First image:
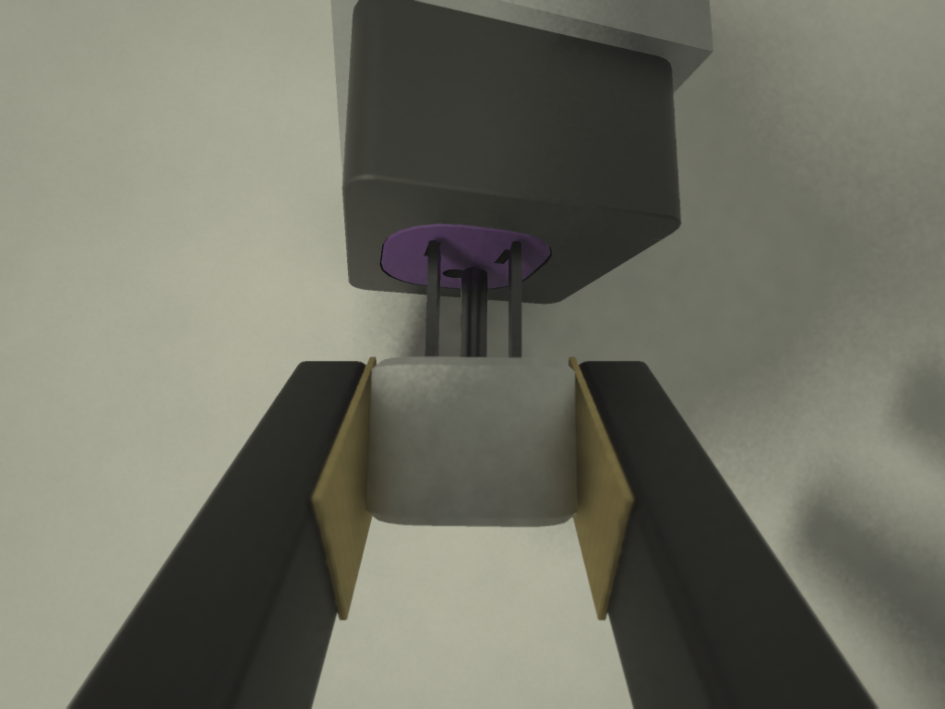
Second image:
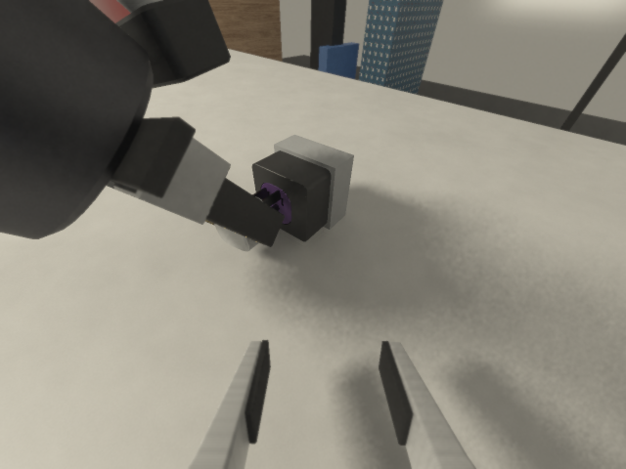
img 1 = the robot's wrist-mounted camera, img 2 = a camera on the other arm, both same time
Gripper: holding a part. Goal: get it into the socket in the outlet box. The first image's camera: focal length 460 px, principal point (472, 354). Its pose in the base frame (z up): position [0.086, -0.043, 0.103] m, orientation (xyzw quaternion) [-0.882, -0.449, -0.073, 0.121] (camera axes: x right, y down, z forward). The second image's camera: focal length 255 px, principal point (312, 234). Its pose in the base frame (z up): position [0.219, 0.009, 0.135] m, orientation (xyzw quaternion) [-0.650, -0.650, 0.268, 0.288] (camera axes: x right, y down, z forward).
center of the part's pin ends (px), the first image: (474, 259)
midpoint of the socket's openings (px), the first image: (462, 263)
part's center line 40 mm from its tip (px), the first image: (471, 503)
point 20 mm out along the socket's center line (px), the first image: (460, 373)
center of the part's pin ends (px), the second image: (275, 199)
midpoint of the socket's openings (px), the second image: (275, 204)
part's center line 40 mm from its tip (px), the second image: (229, 230)
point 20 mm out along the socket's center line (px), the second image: (255, 218)
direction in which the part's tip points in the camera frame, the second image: [0.60, -0.54, 0.59]
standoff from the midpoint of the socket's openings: 1.0 mm
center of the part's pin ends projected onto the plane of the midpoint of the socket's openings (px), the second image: (276, 198)
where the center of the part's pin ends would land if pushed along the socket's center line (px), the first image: (474, 253)
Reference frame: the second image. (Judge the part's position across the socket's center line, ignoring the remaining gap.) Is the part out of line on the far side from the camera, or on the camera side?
On the camera side, 4.5 mm.
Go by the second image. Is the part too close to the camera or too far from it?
Too close
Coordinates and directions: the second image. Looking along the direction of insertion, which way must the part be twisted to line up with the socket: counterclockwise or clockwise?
clockwise
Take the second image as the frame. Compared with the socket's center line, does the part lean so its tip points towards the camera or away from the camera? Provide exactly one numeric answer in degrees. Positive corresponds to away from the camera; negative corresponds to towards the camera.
0
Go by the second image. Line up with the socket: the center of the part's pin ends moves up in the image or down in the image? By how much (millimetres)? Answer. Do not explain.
down, 3.0 mm
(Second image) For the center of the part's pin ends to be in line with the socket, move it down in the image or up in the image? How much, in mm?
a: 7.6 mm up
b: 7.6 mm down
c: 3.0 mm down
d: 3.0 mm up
c
